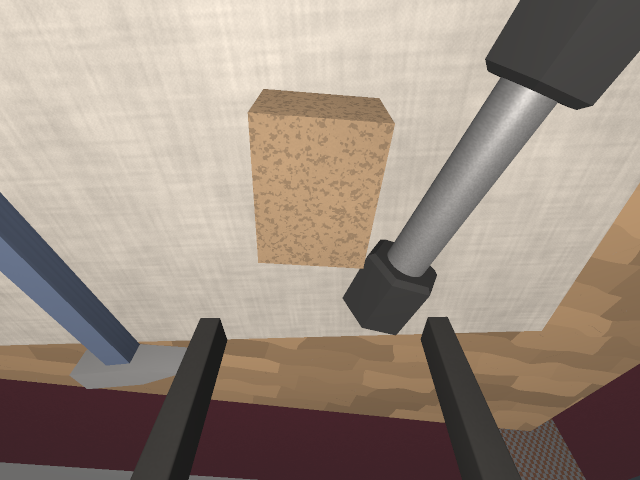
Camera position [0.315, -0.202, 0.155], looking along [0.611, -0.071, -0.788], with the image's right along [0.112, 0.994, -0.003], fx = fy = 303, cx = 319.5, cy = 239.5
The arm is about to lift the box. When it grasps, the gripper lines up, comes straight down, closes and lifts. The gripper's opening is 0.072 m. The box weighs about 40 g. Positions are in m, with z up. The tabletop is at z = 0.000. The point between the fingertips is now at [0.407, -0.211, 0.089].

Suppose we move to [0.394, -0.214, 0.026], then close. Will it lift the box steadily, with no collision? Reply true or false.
true

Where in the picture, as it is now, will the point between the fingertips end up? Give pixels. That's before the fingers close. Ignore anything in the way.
[314, 207]

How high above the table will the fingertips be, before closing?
0.026 m

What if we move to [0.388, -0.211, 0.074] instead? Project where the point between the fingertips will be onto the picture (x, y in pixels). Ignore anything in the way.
[317, 261]

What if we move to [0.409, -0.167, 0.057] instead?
[425, 263]

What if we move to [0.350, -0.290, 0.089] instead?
[4, 218]

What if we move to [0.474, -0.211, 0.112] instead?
[340, 468]
